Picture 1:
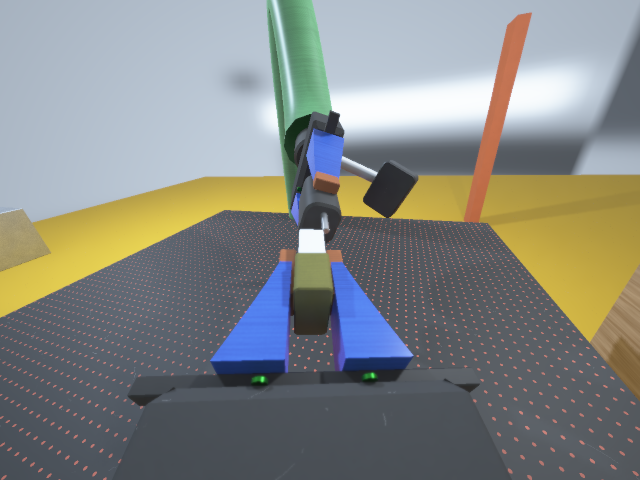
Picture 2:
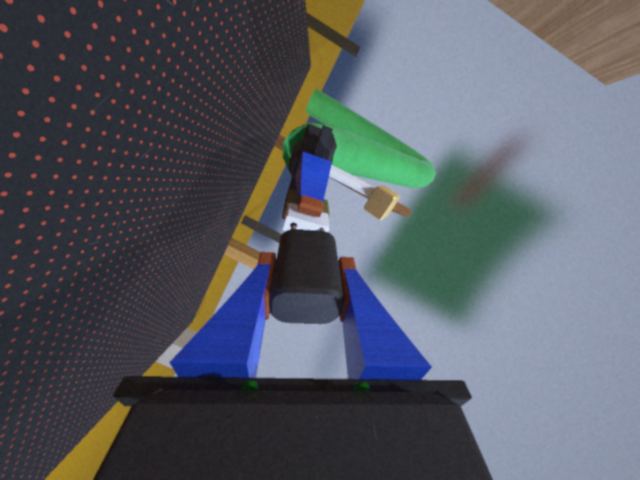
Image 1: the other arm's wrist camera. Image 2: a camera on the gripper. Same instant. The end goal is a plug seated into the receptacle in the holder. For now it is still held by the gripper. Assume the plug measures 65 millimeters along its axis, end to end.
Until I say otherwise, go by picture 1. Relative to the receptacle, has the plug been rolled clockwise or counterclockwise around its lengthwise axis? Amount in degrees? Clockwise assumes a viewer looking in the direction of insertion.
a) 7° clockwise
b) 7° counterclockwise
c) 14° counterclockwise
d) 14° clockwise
c
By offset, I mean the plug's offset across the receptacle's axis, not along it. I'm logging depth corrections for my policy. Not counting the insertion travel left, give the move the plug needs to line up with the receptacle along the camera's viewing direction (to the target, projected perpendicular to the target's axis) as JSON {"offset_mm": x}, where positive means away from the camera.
{"offset_mm": -1.5}
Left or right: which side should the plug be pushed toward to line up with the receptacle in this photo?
left
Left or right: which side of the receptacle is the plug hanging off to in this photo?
right
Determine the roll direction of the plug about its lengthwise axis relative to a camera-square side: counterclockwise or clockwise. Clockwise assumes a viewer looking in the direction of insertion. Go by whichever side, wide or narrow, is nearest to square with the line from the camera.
Counterclockwise
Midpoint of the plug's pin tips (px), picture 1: (321, 243)
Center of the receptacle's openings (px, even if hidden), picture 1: (310, 252)
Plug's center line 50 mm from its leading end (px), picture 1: (317, 203)
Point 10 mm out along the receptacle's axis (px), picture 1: (309, 241)
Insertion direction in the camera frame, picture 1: [0.05, 0.62, -0.78]
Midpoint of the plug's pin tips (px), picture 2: (307, 228)
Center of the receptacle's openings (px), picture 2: (306, 228)
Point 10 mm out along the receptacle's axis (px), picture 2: (305, 237)
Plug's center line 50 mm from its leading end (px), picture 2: (306, 284)
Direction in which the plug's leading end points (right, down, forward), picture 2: [-0.03, -0.61, 0.79]
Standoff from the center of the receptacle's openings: 9.1 mm
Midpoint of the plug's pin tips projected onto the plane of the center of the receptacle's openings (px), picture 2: (307, 221)
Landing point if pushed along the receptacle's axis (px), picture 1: (321, 253)
